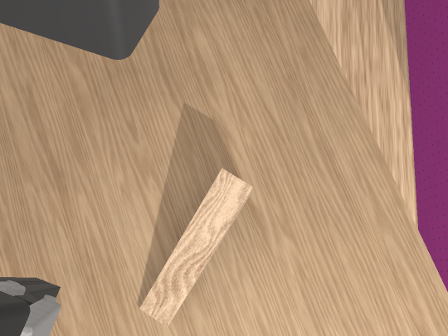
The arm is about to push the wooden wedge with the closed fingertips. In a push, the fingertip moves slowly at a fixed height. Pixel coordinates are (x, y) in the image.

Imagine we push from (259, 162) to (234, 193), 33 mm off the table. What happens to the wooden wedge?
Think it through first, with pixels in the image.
In the image, it goes mostly down.
The center of mass is at (206, 231).
The push's line passes through the center of mass.
Pushing down, through the center of mass, slides it with almost no turn.
Answer: It slides along with almost no turn.
